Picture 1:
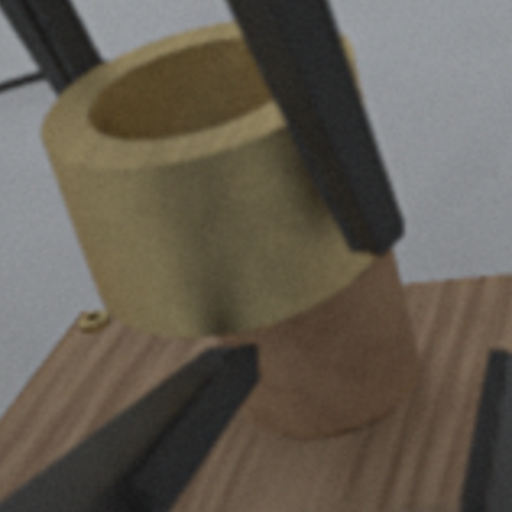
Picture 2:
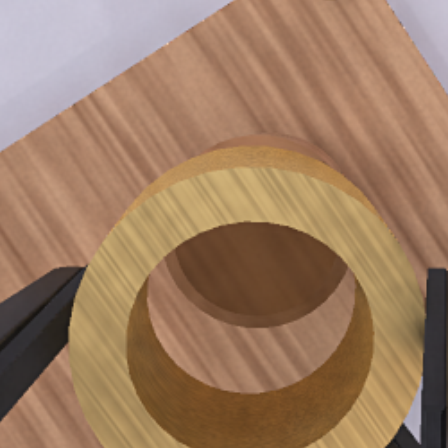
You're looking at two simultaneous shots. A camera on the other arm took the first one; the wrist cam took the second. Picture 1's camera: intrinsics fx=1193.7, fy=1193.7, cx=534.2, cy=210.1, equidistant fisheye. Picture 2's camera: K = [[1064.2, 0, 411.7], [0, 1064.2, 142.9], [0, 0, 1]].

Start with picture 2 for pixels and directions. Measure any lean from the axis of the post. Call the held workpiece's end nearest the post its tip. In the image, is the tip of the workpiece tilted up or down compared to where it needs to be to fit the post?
up
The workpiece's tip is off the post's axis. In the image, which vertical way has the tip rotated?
Up
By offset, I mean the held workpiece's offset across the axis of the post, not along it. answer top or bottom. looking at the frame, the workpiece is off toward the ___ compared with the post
bottom
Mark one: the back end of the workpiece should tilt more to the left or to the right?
left
